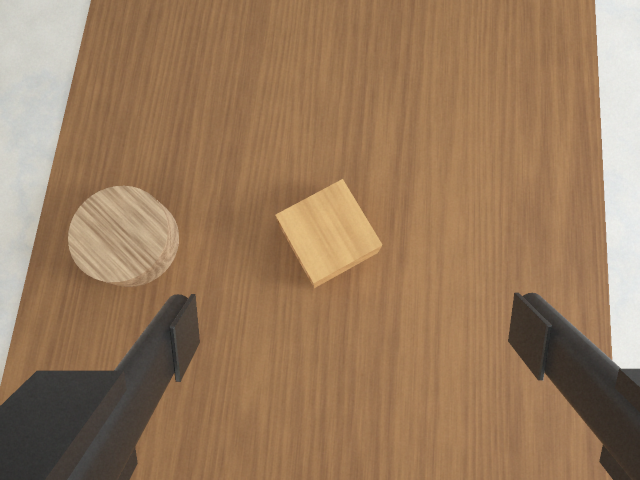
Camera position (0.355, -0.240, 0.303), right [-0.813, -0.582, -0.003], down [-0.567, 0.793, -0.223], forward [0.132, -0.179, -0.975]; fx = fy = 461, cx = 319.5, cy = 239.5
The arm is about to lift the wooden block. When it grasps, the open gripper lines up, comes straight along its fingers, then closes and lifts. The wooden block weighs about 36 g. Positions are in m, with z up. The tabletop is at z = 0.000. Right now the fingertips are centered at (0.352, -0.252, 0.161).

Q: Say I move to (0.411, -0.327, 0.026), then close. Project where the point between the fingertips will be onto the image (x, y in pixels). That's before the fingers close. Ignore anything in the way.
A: (329, 179)

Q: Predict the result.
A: It slips out as the fingers close.
